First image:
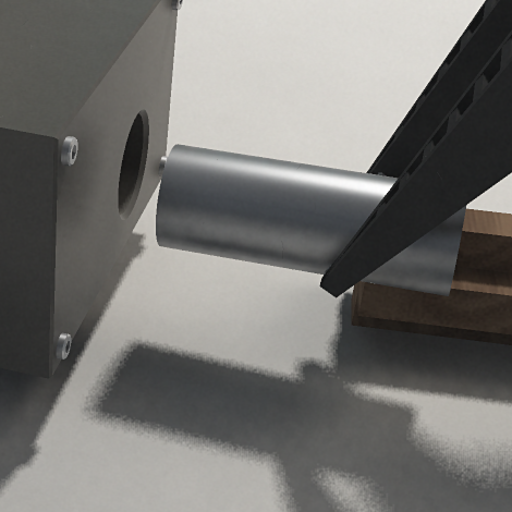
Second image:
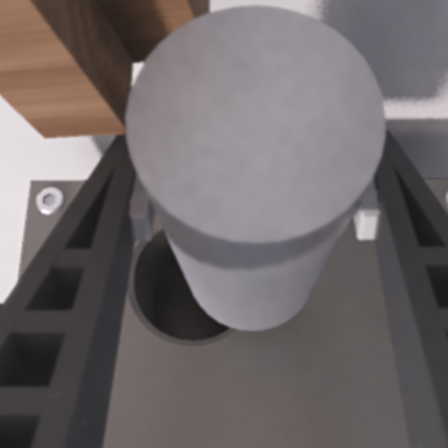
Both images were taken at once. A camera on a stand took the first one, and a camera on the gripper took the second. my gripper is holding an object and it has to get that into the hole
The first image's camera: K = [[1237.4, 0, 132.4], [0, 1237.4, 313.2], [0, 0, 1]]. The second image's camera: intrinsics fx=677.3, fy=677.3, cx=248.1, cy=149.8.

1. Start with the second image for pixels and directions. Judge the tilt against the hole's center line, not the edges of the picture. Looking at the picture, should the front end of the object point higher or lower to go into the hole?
lower
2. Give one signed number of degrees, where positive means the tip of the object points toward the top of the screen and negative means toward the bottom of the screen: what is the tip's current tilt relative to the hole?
2
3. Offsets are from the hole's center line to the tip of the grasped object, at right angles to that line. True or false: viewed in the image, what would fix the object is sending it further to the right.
False
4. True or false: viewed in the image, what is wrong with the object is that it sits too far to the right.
True
